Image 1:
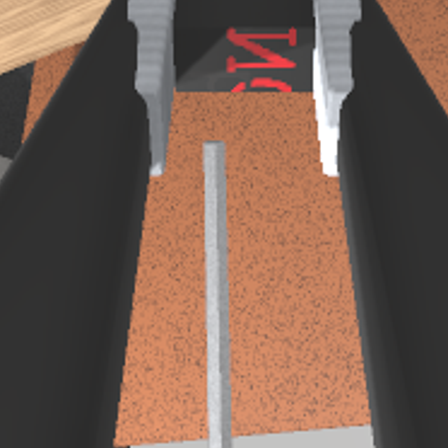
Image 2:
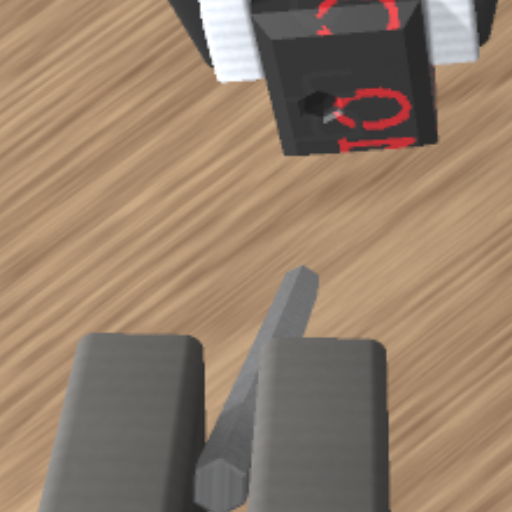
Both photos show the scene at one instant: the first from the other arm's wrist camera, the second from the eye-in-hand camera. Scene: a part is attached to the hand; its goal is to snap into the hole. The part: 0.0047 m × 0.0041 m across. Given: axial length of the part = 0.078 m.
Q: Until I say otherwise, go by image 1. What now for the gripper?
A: Swing the part's tail end 43° to the far side, pivoting on its tip. Roll it 8° counterclockwise, as seen from its tail end. Move the part 1.9 mm right. Then slide it straight in.
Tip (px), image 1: [214, 141]
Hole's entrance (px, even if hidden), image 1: [222, 32]
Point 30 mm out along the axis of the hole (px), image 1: [224, 147]
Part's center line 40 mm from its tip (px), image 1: [218, 379]
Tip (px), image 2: [302, 283]
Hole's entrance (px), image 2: [320, 107]
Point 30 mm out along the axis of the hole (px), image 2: [317, 289]
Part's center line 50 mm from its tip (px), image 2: [258, 390]
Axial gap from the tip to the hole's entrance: 28.6 mm
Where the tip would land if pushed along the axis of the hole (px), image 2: [306, 110]
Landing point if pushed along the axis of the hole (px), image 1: [211, 31]
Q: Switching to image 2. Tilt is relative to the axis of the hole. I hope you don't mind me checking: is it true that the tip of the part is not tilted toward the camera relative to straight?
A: Yes
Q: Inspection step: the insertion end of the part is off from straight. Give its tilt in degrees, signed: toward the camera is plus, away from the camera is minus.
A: -43°
